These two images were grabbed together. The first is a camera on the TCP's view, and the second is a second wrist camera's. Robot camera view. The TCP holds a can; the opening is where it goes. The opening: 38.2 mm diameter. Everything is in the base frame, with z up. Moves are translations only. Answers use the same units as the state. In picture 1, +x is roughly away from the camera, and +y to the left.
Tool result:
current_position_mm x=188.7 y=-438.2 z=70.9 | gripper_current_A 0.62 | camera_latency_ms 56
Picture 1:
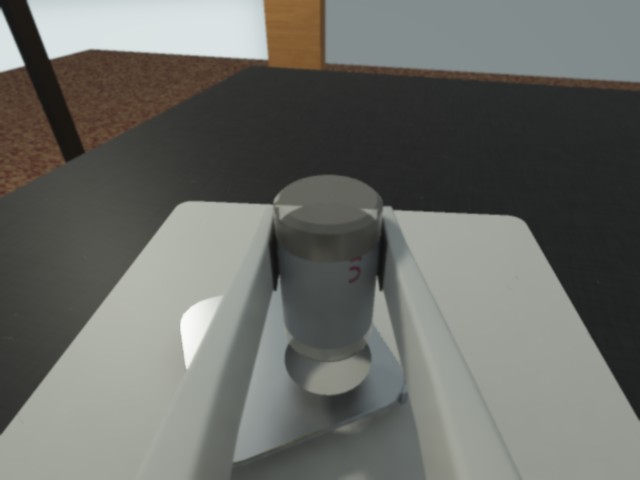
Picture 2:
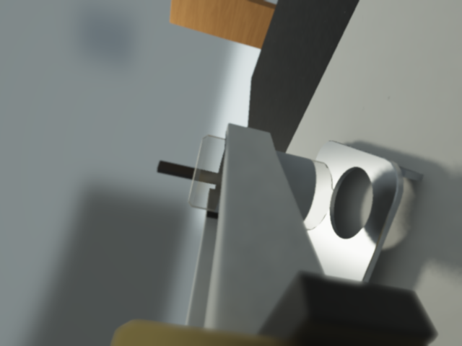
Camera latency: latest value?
56 ms
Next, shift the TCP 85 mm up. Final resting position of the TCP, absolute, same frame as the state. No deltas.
x=188.7 y=-438.2 z=155.9
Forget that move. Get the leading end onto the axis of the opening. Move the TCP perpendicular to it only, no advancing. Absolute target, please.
x=189.5 y=-438.1 z=70.9
